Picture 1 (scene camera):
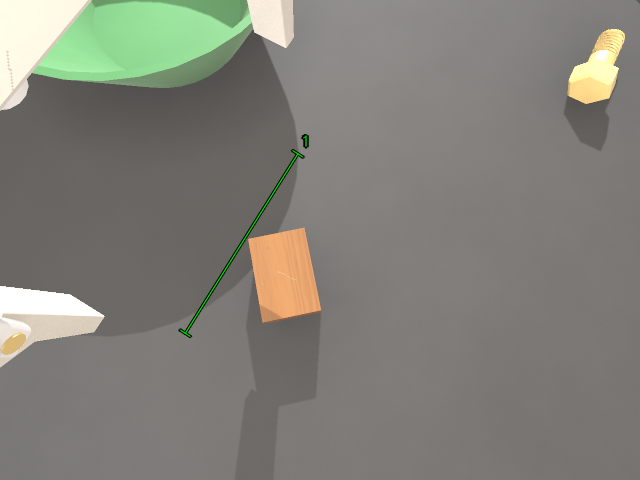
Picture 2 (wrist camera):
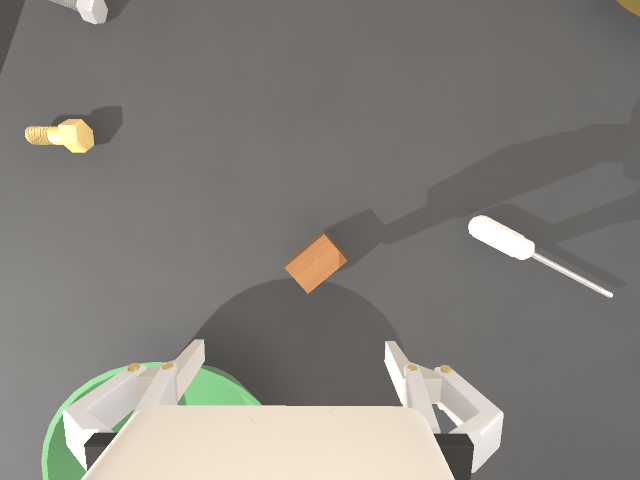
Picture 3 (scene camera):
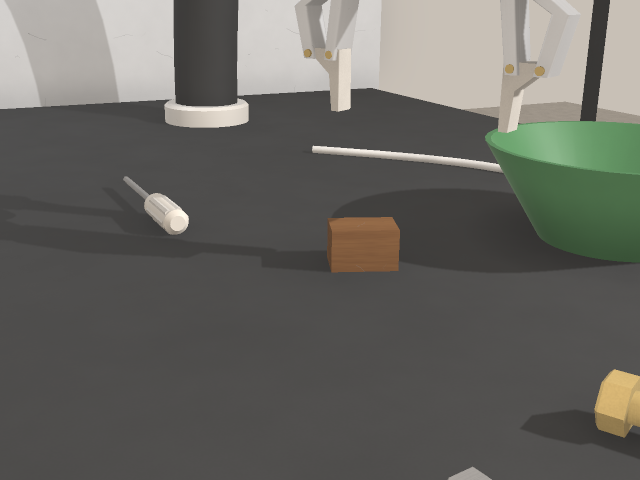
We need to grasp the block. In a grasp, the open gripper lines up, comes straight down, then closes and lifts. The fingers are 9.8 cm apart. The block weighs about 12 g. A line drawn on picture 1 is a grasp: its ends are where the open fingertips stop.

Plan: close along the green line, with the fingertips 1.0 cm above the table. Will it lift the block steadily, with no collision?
No.
